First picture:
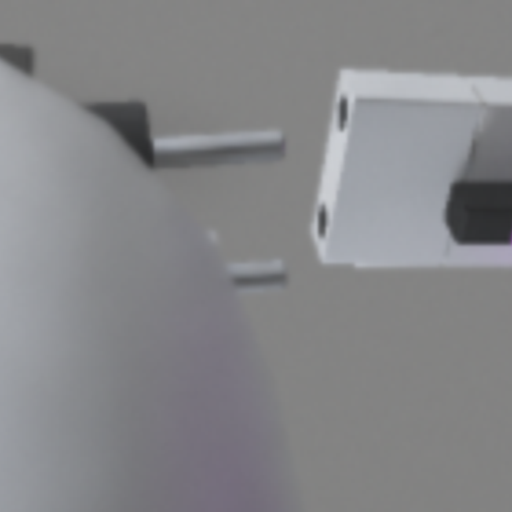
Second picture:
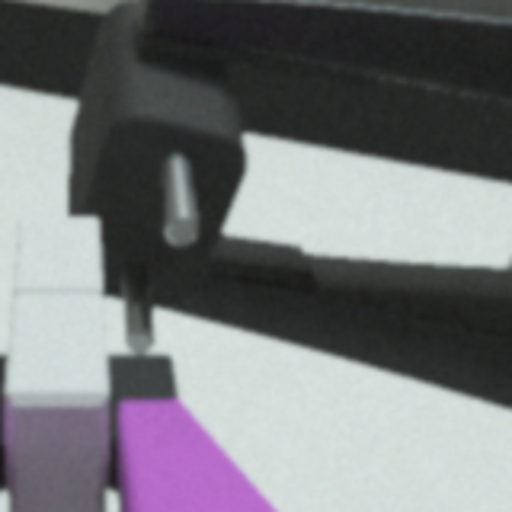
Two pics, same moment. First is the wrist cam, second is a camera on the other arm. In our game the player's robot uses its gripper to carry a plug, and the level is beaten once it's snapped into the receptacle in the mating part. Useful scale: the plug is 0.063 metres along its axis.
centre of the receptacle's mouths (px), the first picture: (332, 168)
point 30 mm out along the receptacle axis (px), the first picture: (136, 158)
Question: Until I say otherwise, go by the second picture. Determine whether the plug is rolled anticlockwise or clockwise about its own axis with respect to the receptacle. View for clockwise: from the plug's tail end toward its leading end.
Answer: anticlockwise
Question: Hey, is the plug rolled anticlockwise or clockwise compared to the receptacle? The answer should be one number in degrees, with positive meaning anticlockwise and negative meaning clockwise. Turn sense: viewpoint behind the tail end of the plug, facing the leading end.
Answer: +15
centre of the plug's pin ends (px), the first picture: (284, 210)
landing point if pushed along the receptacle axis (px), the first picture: (350, 213)
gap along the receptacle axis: 1.0 cm
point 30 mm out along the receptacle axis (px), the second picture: (59, 225)
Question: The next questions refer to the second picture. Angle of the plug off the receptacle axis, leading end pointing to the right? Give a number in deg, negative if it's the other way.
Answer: -1
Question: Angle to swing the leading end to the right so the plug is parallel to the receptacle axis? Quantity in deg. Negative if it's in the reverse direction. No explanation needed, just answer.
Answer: +1
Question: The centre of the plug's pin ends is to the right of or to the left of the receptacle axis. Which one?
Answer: right
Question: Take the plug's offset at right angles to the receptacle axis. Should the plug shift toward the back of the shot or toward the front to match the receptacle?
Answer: Toward the front
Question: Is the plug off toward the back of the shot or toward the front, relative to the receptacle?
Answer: Toward the back
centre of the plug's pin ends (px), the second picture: (160, 290)
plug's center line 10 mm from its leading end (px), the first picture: (213, 216)
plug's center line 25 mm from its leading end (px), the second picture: (152, 198)
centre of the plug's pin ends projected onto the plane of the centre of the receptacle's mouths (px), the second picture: (165, 324)
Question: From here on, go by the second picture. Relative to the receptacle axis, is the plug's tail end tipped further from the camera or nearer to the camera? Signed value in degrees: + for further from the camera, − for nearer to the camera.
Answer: -7
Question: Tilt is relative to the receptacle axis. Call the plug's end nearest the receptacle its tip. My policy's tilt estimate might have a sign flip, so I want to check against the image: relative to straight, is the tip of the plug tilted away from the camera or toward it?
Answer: The tip is tilted away from the camera.
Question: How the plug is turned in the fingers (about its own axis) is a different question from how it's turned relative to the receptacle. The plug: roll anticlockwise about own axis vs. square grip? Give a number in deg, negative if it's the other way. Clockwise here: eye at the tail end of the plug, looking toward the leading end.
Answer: +5
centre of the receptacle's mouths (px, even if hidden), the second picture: (58, 320)
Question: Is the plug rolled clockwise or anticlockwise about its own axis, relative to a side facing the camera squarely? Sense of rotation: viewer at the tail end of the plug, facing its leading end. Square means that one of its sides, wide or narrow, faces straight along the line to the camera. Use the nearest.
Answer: anticlockwise
